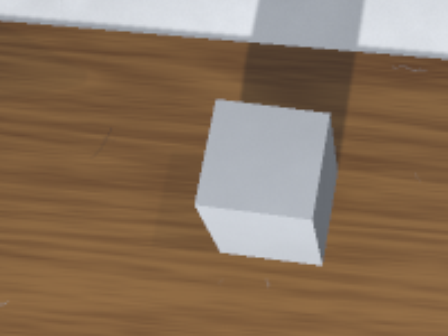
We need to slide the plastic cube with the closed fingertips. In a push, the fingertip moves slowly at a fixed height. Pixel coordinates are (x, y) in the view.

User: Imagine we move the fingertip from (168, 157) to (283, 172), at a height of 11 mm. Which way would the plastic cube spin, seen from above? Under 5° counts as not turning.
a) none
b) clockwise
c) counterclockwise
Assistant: b
